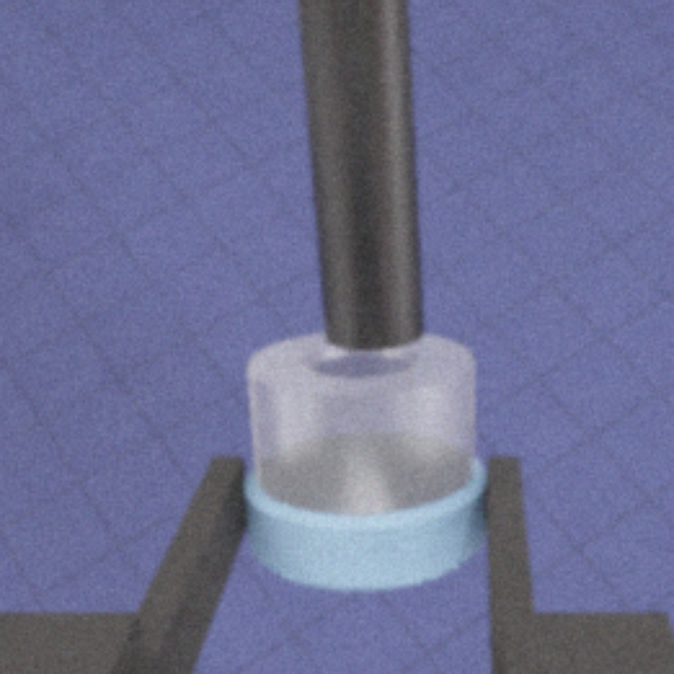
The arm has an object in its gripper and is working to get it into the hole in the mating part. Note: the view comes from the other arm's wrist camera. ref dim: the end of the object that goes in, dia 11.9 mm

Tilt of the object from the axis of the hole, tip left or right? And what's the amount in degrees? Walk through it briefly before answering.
Tip at (375, 334)
30 mm back along its center line: (357, 71)
If it were straight, that would be at (365, 70)
The difference has a component of 7.9 px left
At about 9.2 px/mm, that's 7.9 / 9.2 = 0.9 mm
Its tail end leans asin(0.9 / 30) = 2° that way, so its tip points right
Answer: 2 deg right
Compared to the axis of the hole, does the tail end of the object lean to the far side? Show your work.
If it were straight, the object would be seen about 75° from end-on
It's seen about 72° from end-on
Its tail end leans 75 - 72 = 3° to the near side, so its tip points to the far side
Answer: no
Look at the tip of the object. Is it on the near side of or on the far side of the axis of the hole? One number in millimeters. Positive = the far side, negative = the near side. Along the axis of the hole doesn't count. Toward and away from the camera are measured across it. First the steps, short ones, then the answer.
Tip at (375, 334), hole at (361, 359)
Gap along the axis ≈ 3.8 mm
Pushed straight in, it lands at (376, 365)
Its miss has a component of 5.8 px to the near side
Scale that way ≈ 2.4 px/mm
Offset = 5.8 / 2.4 = 2.4 mm
Answer: -2.4
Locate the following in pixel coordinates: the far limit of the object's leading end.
(374, 319)
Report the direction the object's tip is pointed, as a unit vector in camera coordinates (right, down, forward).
[0.03, 0.92, 0.39]
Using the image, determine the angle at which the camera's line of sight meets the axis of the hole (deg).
73
